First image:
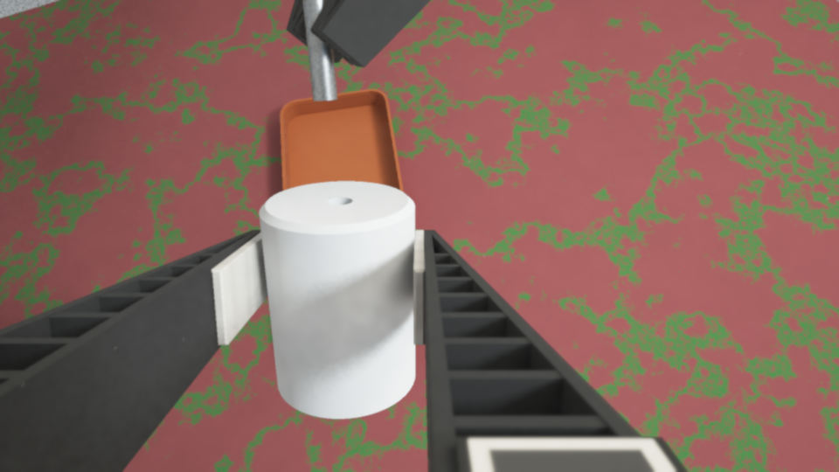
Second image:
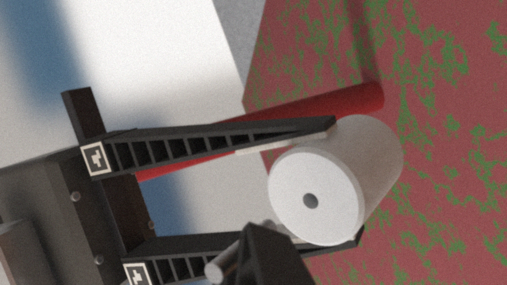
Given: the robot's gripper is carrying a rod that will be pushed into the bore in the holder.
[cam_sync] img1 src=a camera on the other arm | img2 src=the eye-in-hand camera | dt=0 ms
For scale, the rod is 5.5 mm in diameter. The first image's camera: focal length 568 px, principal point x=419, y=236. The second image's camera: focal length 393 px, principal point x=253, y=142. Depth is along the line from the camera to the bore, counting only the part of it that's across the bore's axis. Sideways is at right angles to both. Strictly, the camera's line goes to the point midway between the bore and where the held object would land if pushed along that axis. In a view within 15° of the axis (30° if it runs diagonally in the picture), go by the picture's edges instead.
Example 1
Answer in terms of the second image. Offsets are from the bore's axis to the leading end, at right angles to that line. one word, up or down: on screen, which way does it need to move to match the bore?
down
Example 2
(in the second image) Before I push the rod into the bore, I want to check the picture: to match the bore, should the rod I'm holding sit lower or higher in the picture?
lower
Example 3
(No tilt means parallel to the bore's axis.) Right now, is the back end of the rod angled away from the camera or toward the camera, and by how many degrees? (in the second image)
Toward the camera, 5 degrees
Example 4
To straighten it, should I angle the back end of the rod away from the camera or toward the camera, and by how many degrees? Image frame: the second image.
Away from the camera, 5 degrees
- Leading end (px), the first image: x=325, y=99
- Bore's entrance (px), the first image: x=340, y=201
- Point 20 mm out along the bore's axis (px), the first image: x=336, y=119
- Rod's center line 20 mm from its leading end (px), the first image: x=316, y=5
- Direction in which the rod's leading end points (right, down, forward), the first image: [0.05, 0.95, 0.30]
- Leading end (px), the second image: x=269, y=227
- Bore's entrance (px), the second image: x=310, y=201
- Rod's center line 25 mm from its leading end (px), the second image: x=221, y=266
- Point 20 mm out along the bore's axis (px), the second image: x=282, y=226
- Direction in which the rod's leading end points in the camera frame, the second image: [0.52, -0.23, 0.82]
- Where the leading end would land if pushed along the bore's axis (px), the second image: x=305, y=196
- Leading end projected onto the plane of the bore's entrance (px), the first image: x=331, y=202
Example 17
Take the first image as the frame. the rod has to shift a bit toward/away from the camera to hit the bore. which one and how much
away, 1 mm
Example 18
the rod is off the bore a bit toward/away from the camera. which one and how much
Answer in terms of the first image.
toward, 1 mm
